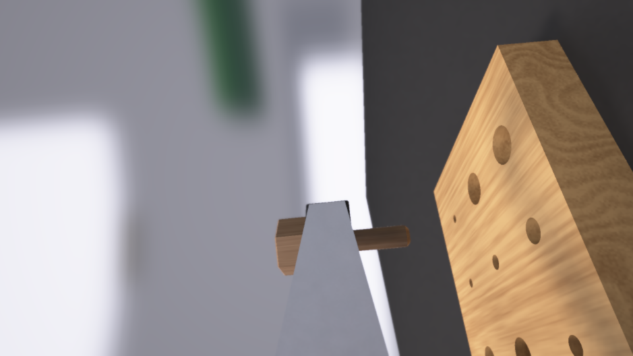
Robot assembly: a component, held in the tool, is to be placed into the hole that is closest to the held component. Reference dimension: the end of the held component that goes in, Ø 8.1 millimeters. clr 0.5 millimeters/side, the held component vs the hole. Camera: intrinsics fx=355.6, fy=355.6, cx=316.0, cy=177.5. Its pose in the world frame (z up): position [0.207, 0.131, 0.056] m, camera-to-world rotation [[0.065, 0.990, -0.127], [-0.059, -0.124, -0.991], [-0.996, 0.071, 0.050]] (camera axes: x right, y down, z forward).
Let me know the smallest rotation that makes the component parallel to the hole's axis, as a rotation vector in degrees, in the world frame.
[-2, -2, 0]
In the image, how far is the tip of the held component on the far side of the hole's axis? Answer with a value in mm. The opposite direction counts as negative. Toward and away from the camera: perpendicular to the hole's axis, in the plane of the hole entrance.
8
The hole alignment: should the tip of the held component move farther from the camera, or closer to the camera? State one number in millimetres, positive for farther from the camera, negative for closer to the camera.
-8
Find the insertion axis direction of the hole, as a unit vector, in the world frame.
[0.00, 0.00, -1.00]
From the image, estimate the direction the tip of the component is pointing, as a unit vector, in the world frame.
[-0.03, 0.04, -1.00]
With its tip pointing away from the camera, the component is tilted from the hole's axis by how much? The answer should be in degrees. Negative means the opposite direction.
-2.2
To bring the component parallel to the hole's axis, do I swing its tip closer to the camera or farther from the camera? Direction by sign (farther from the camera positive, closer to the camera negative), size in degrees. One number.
2.2
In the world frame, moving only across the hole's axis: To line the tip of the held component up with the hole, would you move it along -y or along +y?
+y
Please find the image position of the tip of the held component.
x=408, y=235
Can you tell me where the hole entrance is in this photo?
x=532, y=230
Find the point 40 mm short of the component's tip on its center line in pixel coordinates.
x=302, y=245
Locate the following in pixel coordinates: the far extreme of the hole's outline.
x=526, y=231
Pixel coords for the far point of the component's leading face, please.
x=407, y=235
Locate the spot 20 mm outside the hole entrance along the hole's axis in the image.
x=473, y=234
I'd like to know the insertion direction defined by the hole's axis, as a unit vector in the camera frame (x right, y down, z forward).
[1.00, -0.07, -0.05]
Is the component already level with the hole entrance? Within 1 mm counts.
no
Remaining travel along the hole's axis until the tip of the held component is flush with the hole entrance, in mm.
41 mm
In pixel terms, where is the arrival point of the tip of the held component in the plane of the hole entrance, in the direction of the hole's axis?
x=520, y=228
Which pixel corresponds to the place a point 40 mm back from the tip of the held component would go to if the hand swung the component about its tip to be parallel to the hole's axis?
x=302, y=242
